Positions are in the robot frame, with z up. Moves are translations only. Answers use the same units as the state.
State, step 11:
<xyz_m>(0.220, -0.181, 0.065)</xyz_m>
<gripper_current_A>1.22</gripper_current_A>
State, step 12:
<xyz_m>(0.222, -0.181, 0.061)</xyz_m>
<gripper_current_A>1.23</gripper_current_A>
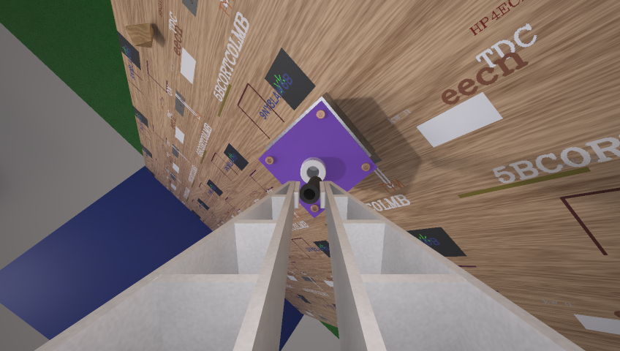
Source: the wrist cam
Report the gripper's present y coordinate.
-0.181
